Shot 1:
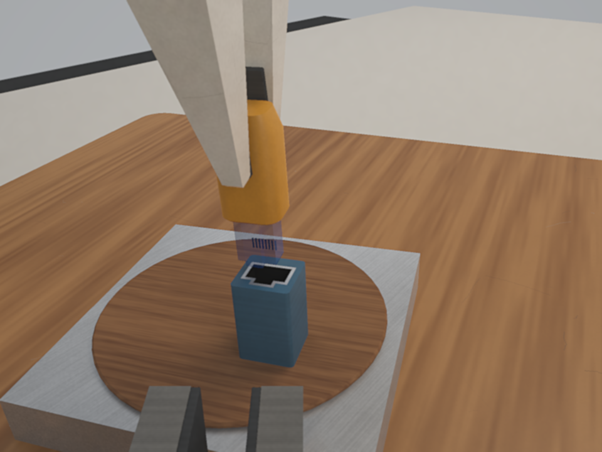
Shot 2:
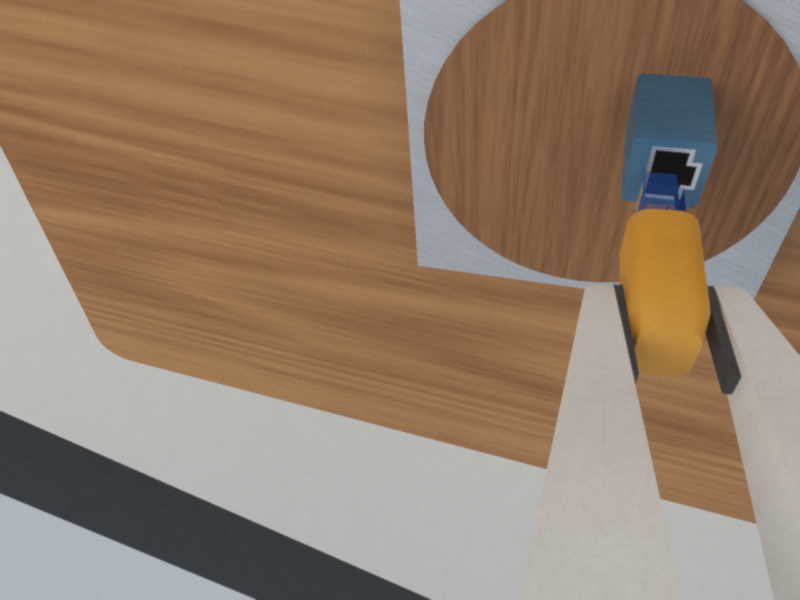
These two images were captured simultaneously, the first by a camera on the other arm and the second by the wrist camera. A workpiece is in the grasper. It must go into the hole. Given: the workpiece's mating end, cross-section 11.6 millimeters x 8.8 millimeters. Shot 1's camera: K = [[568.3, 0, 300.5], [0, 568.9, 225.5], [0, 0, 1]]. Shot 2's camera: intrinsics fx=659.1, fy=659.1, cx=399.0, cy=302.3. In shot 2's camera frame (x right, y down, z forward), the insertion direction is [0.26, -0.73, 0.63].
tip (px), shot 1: (261, 256)
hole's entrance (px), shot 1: (268, 273)
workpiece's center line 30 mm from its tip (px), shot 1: (250, 162)
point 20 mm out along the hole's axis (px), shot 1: (263, 211)
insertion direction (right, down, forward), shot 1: [0.04, 0.87, 0.48]
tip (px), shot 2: (654, 193)
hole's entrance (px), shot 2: (666, 173)
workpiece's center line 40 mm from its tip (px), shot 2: (663, 332)
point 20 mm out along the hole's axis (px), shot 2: (666, 234)
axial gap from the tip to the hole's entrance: 4.0 mm
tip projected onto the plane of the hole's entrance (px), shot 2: (654, 182)
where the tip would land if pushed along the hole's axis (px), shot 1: (262, 268)

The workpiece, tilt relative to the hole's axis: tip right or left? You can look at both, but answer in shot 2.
left

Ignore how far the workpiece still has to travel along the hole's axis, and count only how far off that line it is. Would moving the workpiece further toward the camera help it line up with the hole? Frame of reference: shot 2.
Yes

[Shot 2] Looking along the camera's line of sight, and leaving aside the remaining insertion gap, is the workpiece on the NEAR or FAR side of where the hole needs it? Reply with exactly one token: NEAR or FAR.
FAR

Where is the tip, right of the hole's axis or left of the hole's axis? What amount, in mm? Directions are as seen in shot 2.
left, 2.5 mm

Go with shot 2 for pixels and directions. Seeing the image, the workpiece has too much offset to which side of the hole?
The left

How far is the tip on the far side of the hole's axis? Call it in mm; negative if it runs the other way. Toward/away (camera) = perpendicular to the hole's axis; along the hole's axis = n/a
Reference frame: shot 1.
2.8

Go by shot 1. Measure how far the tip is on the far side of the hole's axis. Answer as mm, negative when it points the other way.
2.8
